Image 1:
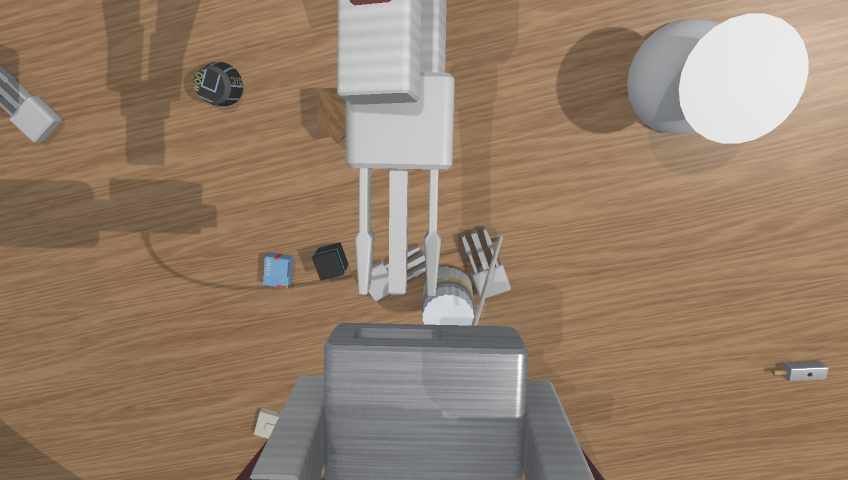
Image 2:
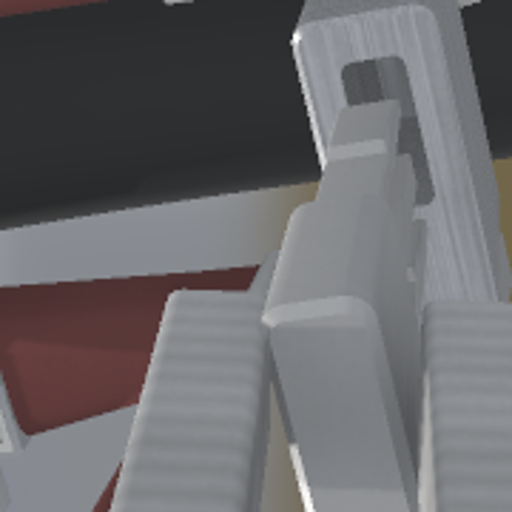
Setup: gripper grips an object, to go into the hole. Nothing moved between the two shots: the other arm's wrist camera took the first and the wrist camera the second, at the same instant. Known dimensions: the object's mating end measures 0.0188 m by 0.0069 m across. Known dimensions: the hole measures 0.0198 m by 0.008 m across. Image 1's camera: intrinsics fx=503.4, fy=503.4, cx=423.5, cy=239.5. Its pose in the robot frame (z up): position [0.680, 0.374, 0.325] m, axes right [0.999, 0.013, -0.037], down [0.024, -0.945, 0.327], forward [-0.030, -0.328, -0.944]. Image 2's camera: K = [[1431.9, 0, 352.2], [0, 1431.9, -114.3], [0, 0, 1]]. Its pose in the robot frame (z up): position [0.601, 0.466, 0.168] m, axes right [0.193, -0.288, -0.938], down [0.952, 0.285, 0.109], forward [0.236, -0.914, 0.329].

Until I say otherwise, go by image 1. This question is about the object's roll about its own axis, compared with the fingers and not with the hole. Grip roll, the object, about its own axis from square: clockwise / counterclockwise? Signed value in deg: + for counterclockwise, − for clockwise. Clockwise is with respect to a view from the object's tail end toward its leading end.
14
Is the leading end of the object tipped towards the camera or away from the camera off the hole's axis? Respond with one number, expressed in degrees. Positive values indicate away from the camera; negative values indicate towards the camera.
0
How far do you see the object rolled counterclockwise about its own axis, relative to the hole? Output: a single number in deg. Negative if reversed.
0
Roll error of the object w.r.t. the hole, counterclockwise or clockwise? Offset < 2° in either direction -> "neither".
neither
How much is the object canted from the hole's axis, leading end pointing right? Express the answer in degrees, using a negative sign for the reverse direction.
0
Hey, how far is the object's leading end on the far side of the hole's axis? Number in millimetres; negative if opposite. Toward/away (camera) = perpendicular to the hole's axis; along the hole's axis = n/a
0.2
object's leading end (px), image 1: (397, 291)
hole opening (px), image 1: (397, 334)
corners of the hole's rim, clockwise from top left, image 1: (356, 327), (440, 329), (441, 340), (351, 338)
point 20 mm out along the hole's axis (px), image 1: (398, 247)
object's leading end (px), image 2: (383, 171)
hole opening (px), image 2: (388, 134)
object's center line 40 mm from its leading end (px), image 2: (349, 377)
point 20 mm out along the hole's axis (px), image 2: (375, 214)
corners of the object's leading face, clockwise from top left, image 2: (338, 108), (398, 98), (428, 232), (370, 241)
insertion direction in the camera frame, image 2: [0.09, -0.26, 0.96]
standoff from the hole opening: 9.9 mm
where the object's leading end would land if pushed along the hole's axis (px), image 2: (389, 134)
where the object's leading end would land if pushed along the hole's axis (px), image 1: (397, 333)
